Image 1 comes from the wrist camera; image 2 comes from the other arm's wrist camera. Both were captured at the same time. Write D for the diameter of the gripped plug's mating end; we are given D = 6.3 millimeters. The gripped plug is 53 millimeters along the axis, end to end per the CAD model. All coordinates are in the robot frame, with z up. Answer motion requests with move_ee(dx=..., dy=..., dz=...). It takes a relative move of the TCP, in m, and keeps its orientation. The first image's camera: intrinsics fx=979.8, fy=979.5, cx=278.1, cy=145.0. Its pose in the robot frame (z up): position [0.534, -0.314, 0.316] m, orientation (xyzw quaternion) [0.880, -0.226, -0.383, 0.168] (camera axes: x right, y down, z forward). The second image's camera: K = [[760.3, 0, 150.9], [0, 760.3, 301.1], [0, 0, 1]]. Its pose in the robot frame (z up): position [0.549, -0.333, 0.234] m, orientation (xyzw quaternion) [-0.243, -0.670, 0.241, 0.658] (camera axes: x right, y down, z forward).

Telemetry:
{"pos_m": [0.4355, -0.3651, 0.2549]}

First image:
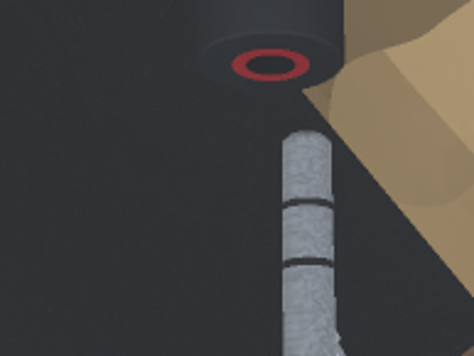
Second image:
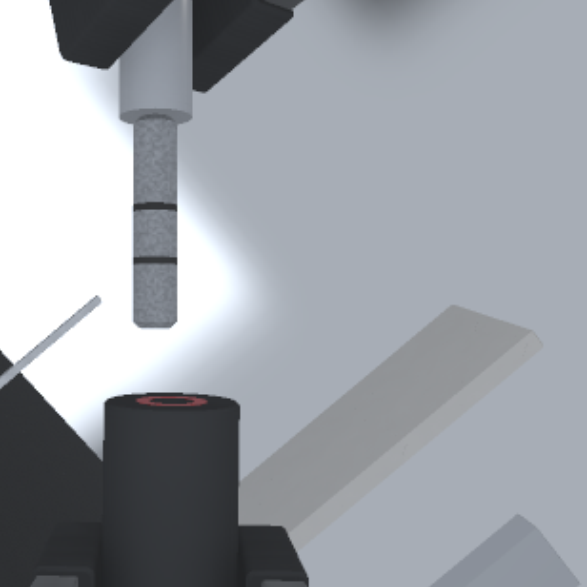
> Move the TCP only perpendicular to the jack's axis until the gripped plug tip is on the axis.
move_ee(dx=-0.0041, dy=0.0017, dz=0.0020)
